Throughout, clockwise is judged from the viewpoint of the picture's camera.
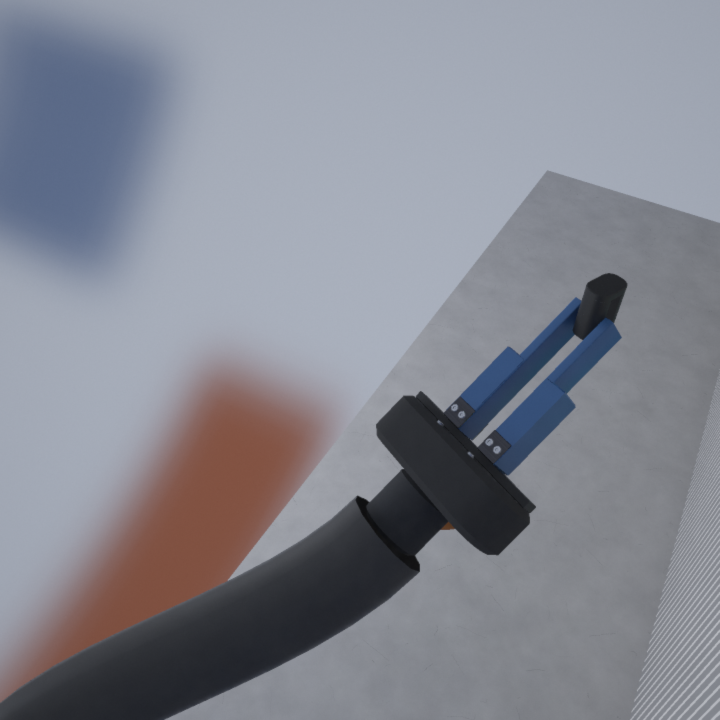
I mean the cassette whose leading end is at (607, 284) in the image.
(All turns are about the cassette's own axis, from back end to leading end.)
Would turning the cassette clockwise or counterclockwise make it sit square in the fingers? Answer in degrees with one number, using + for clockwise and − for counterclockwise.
7
